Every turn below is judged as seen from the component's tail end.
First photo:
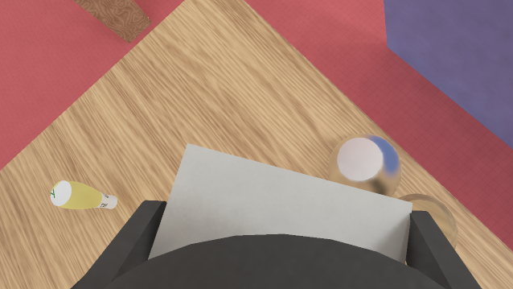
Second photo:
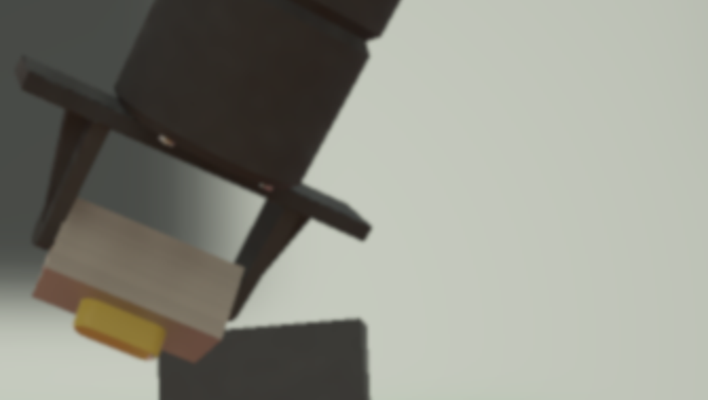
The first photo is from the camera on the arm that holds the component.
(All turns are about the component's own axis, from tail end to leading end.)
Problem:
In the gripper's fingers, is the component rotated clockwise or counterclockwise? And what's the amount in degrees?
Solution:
clockwise, 12°
